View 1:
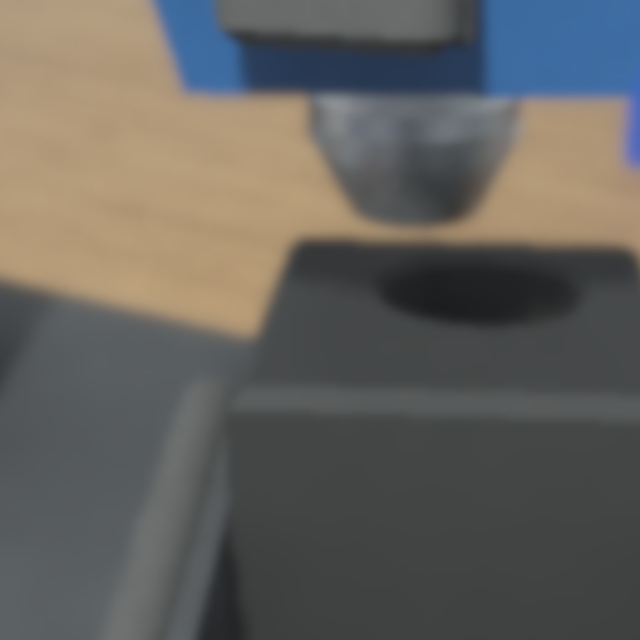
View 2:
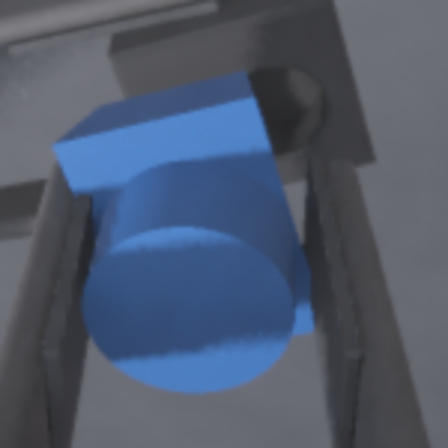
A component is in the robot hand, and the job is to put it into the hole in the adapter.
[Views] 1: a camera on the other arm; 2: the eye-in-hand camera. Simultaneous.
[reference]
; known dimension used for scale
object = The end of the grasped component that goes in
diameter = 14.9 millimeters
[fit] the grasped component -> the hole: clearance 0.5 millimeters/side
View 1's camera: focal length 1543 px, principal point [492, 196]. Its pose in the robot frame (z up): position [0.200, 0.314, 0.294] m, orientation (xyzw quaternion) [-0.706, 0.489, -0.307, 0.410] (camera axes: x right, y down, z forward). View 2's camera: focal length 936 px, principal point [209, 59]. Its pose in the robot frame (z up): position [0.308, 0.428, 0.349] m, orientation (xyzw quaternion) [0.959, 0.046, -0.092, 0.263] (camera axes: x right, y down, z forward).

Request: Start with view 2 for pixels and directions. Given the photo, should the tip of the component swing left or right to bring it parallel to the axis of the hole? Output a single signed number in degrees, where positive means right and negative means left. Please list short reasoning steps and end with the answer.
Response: Tip at [208, 134]
30 mm back along its center line: [193, 270]
If it were straight, that would be at [208, 271]
The difference has a component of 15.0 px left
At about 8.65 px/mm, that's 15.0 / 8.65 = 1.7 mm
Its tail end leans asin(1.7 / 30) = 3° that way, so its tip points right
=> -3

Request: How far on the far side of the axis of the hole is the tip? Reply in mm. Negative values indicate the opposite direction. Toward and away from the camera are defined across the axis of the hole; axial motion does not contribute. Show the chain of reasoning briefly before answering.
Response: View 2: tip at [208, 134], hole at [276, 114]
View 1: tip at [415, 206], hole at [482, 286]
Let g be the gap along the axis, d the offset away from view 2's camera, and s the offset to the right in view 2
s ≈ -10.3 mm
In view 2 it looks 1.7 mm out along the axis: 0.51 g + 0.86 d + 0.06 s = 1.7
In view 1 it looks 5.5 mm out along the axis: 0.94 g - 0.07 d + 0.33 s = 5.5
Solving: g = 9.3 mm, d = -2.8 mm
=> -2.8

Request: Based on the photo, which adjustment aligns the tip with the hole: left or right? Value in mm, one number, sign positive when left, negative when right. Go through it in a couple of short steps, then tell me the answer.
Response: Tip at [208, 134], hole at [276, 114]
Gap along the axis ≈ 9.3 mm
Pushed straight in, it lands at [208, 103]
Its miss has a component of 67.3 px left
Scale that way ≈ 6.53 px/mm
Offset = 67.3 / 6.53 = 10.3 mm
=> -10.3

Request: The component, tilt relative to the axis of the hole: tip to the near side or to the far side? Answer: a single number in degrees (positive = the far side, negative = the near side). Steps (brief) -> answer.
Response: If it were straight, the component would be seen about 31° from end-on
It's seen about 31° from end-on
Its tail end leans 31 - 31 = 0°
=> 0

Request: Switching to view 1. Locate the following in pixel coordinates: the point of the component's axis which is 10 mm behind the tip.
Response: [415, 69]

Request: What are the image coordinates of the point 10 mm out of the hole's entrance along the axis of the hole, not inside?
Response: [485, 163]

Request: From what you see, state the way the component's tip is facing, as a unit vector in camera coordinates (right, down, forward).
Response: [-0.01, 0.94, 0.33]

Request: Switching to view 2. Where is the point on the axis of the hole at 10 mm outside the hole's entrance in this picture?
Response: [281, 149]

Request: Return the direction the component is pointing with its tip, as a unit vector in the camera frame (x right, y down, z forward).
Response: [0.06, -0.45, 0.89]

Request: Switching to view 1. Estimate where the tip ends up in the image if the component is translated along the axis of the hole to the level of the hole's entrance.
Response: [413, 328]
